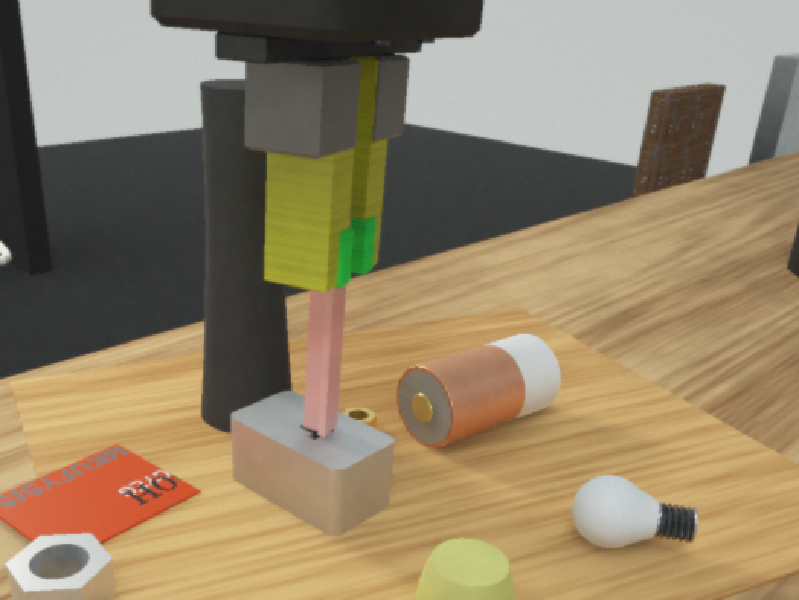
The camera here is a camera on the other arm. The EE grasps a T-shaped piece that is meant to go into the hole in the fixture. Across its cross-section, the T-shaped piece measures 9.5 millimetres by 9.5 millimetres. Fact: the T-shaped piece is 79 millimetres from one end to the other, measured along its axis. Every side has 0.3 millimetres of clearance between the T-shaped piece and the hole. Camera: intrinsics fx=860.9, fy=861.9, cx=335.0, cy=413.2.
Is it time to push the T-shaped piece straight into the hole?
No. Turn the T-shaped piece 17° clockwise, as seen from its upper end. Shift the T-shaped piece 1 mm to the left. Then push it straight in.

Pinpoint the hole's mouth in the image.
(314, 429)

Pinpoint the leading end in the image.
(318, 429)

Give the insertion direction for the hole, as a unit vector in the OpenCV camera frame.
[-0.03, 0.89, 0.46]

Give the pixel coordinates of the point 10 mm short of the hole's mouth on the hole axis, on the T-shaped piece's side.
(314, 403)

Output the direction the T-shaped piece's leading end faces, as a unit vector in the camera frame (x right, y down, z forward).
[-0.06, 0.90, 0.43]

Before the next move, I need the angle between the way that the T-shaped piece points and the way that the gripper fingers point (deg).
0

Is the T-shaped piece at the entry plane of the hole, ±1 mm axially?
Yes

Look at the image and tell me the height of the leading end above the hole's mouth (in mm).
0

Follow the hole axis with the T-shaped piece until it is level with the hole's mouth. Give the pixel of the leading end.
(318, 430)

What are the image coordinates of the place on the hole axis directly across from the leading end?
(314, 428)
